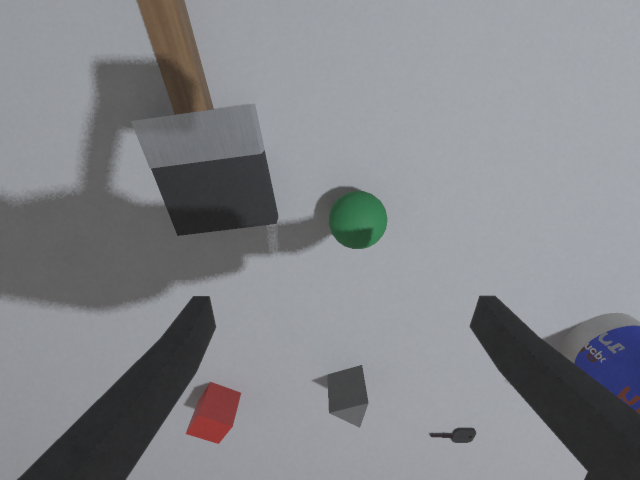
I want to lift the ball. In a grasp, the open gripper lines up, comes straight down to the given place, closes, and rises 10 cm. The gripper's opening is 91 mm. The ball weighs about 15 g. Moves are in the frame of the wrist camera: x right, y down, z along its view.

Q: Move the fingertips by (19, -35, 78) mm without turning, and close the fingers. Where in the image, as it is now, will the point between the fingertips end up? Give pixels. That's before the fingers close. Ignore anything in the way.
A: (363, 223)

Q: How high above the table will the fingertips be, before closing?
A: 20 mm

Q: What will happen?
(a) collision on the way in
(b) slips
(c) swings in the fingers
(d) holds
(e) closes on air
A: d

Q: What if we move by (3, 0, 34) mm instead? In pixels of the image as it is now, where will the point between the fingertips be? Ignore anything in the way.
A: (344, 293)

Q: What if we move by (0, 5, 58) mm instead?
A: (335, 295)
